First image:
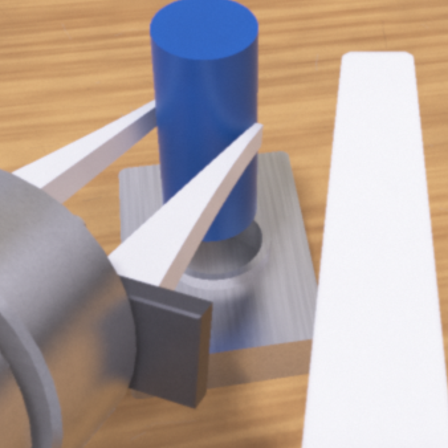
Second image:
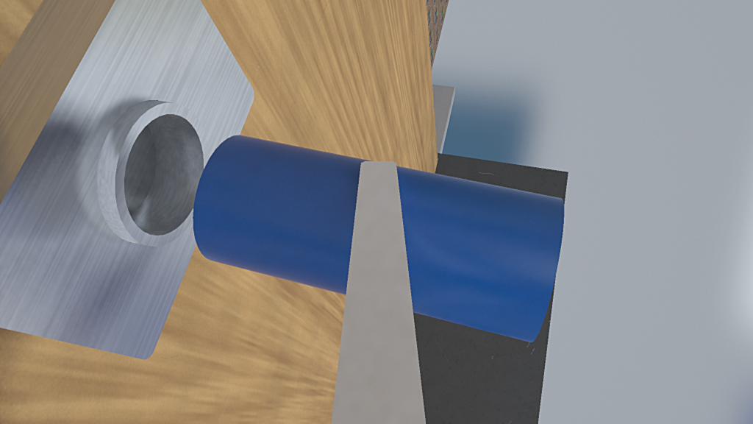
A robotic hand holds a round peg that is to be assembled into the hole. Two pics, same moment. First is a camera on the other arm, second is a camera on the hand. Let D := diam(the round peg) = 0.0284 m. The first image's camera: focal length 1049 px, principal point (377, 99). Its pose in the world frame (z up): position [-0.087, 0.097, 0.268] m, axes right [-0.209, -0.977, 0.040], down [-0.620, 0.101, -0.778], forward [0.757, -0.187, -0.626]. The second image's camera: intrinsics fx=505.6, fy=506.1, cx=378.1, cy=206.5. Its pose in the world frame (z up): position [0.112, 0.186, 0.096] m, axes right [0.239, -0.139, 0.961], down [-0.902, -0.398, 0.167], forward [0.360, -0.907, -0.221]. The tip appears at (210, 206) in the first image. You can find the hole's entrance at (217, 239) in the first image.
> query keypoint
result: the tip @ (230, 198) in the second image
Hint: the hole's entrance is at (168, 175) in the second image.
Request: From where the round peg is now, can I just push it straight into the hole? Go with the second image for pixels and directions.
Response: No. Swing the round peg's back end 2° toward the top of the picture, pivoting on its tip. Move the round peg 2.6 mm toward the top of the picture and 2.6 mm to the far side. Then guide it straight in.
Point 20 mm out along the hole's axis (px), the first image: (213, 194)
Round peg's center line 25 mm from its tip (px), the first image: (208, 146)
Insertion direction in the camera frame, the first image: [-0.04, 0.78, 0.63]
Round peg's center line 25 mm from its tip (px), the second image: (336, 222)
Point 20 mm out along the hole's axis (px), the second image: (245, 189)
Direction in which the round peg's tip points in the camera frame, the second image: [-0.96, -0.21, 0.20]
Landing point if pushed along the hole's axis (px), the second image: (159, 185)
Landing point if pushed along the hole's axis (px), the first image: (213, 248)
